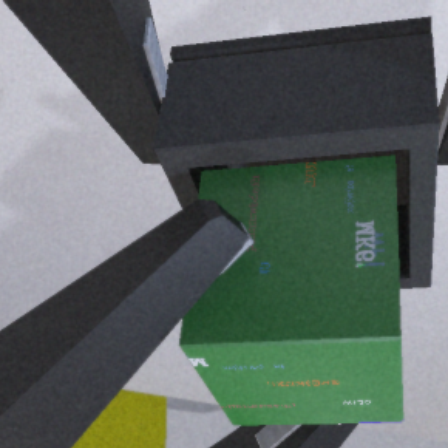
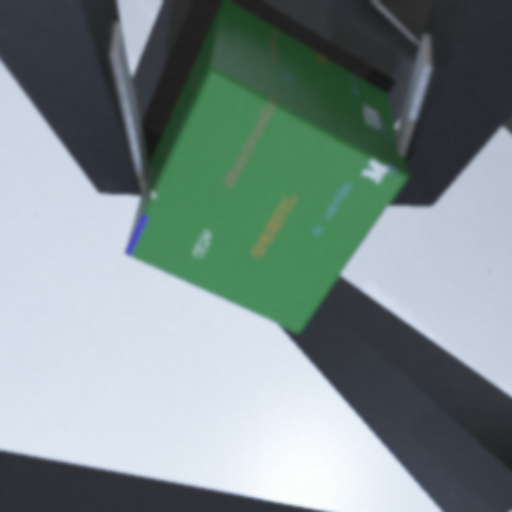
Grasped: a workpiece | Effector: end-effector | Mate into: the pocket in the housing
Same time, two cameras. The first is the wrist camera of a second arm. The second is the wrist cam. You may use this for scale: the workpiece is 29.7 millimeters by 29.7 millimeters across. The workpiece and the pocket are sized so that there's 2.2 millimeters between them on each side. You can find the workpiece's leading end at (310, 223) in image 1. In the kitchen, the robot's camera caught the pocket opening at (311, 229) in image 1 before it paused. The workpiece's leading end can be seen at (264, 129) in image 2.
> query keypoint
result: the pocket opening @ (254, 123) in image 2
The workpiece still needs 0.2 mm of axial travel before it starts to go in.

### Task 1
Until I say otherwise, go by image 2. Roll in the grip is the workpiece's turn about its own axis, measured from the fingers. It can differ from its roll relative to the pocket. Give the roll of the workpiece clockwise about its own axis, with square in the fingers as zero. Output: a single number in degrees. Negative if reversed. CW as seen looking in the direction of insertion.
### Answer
+26.2

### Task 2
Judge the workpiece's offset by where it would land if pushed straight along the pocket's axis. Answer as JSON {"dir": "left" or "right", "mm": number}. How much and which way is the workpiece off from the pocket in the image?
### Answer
{"dir": "right", "mm": 1.6}

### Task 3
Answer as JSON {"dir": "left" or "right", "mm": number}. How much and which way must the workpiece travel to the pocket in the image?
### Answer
{"dir": "left", "mm": 1.6}
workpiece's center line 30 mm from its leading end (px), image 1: (303, 381)
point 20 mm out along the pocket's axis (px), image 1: (307, 329)
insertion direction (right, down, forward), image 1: [0.04, -0.90, 0.43]
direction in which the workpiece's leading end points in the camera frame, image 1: [0.04, -0.90, 0.43]
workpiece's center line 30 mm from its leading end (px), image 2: (260, 213)
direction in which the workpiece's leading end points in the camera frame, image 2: [0.02, -0.69, 0.72]
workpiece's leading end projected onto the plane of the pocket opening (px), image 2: (264, 129)
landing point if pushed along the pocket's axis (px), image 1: (310, 222)
